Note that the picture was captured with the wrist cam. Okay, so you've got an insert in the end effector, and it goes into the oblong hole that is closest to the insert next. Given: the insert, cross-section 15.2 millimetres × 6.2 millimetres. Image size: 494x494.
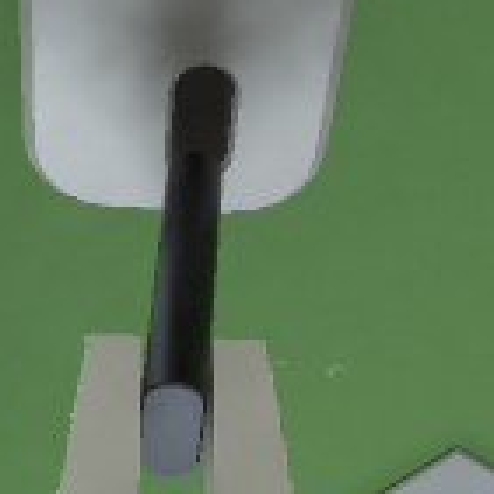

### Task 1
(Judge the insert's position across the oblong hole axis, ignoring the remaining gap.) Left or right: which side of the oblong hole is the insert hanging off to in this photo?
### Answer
left
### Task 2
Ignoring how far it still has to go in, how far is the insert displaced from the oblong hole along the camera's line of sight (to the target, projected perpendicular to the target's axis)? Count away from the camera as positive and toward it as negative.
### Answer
+9 mm
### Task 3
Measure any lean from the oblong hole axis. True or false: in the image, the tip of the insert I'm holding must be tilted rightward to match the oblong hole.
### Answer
False
